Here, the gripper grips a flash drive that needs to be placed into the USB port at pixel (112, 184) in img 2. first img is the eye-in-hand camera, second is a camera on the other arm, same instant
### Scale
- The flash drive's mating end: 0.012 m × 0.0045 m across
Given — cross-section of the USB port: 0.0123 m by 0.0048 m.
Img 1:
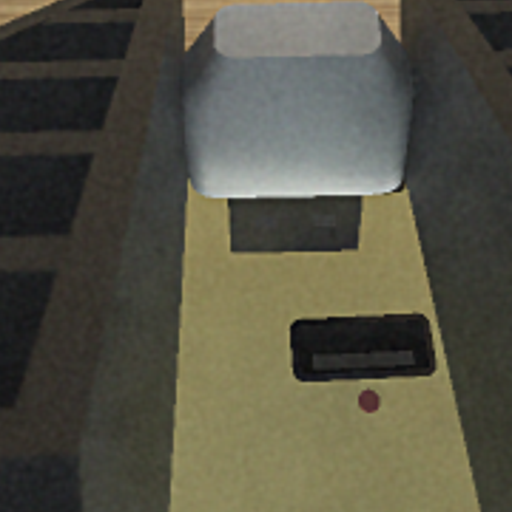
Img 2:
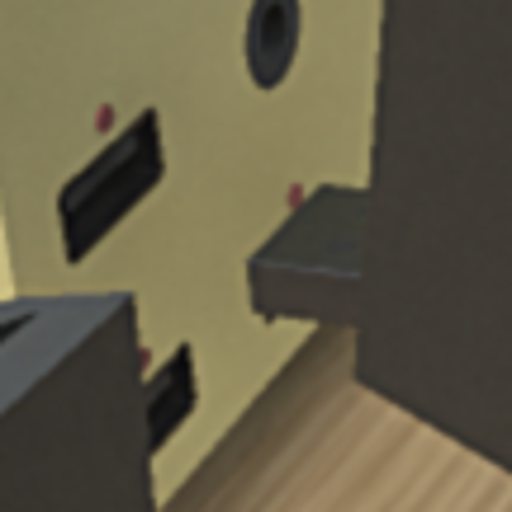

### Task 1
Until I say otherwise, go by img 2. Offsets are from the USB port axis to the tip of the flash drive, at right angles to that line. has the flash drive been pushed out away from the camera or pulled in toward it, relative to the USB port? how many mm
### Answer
pushed out away from the camera, 9.1 mm
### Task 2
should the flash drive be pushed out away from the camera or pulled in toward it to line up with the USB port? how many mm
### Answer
pulled in toward the camera, 9.1 mm
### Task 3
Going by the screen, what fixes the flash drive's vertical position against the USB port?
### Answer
Bring it higher
